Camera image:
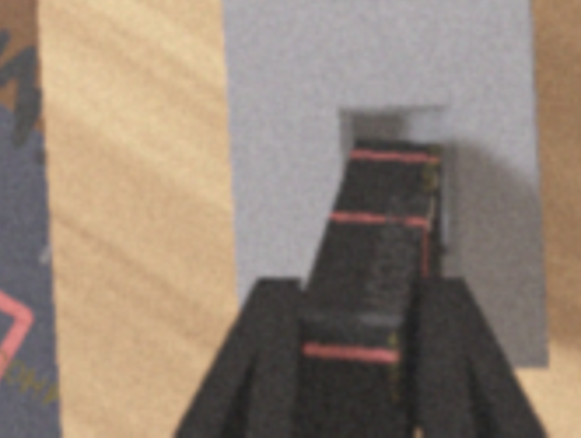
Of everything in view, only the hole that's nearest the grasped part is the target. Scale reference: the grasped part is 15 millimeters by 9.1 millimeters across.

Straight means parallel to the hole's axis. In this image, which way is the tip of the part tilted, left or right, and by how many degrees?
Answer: Right, 5 degrees
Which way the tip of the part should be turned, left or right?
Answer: It should be turned to the left.
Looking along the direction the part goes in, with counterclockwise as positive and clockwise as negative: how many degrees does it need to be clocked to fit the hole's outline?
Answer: 3°
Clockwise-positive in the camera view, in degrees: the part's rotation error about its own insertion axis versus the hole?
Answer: 3°
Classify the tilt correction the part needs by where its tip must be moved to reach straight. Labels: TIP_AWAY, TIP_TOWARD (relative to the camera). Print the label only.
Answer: TIP_AWAY
